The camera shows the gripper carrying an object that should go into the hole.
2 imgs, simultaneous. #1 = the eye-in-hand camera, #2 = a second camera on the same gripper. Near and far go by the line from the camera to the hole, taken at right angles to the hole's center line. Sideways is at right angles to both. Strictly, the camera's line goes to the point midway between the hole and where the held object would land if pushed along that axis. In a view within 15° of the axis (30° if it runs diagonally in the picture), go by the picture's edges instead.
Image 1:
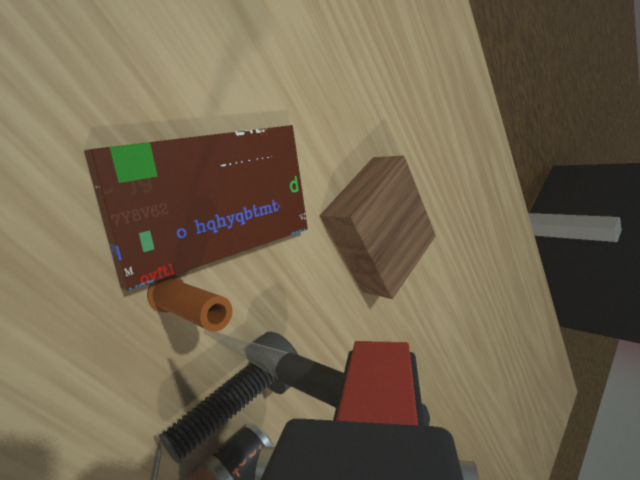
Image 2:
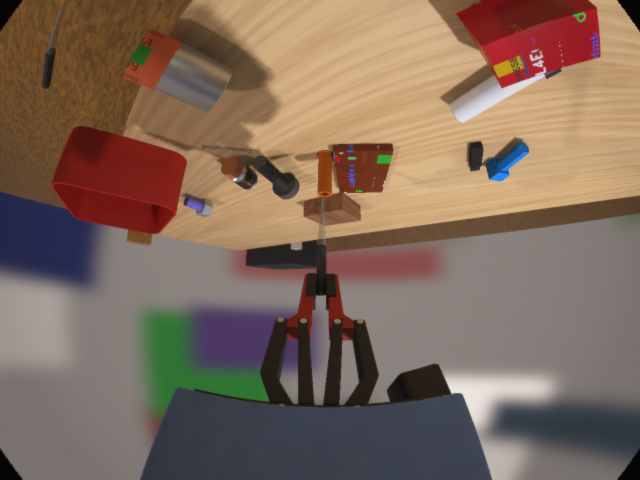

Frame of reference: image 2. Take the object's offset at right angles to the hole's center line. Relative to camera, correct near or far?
Far
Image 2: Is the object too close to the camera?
Yes.
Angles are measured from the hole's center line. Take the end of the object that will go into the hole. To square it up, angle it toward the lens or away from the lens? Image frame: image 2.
Away from the lens
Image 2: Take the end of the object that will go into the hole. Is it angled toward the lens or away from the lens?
Toward the lens
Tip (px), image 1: [205, 331]
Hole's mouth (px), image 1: [216, 313]
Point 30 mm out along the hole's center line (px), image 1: [263, 333]
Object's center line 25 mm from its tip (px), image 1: [247, 350]
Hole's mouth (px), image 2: [324, 194]
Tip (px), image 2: [322, 198]
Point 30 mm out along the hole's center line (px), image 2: [324, 224]
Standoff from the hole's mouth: 8.5 mm
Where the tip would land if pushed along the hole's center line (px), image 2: [322, 190]
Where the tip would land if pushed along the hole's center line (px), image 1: [194, 326]
